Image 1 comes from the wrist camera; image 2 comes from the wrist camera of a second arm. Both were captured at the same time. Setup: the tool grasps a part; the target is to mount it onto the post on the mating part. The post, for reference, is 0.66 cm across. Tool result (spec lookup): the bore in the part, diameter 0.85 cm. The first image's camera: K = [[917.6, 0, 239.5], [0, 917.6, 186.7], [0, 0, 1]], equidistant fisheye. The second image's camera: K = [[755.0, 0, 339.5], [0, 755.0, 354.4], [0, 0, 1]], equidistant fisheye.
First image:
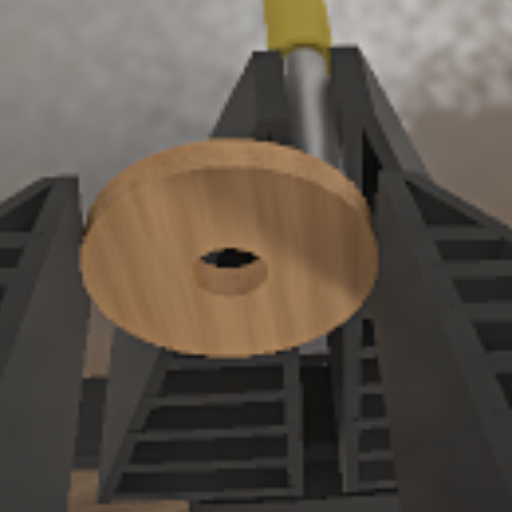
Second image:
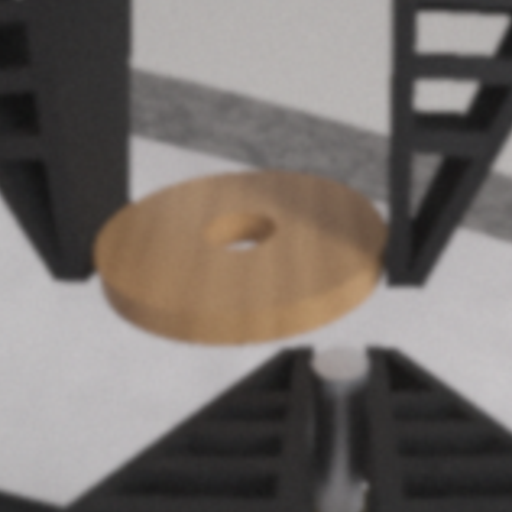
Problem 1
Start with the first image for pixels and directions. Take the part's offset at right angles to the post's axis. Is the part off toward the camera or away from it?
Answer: toward
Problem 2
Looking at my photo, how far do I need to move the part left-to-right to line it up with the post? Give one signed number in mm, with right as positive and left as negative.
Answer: +11.3 mm
